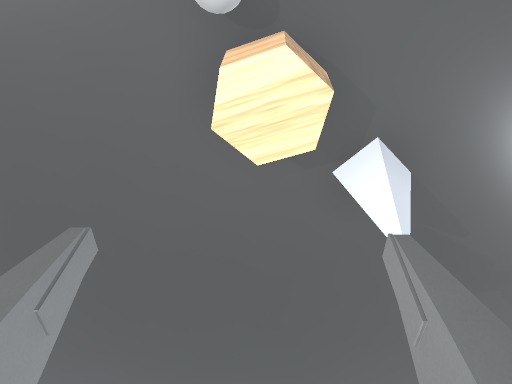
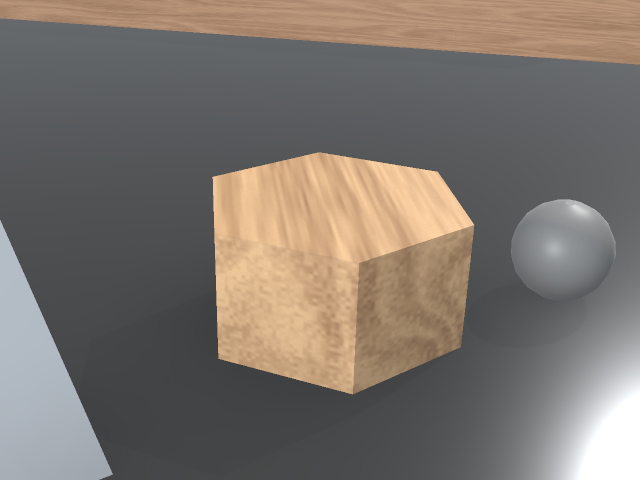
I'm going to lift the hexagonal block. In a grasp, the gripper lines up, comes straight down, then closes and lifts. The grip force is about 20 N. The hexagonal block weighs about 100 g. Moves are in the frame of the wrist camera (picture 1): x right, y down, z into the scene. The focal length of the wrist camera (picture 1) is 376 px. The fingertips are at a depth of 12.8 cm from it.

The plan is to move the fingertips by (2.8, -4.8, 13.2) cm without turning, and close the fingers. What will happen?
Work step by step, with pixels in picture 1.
Open fingertips: (216, 145) and (359, 147)
Their height above the table: 3.2 cm
Way in: clear.
The fingers overlap it by 0.8 cm from their tips.
They meet a corner or a slope.
That's too steep for friction to hold.
Answer: It slips out as the fingers close.

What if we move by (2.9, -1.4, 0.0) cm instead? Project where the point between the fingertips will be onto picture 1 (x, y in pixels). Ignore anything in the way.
(322, 201)

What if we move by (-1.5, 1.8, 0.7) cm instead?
(197, 289)

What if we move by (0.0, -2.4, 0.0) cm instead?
(238, 171)

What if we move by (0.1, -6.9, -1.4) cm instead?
(240, 20)
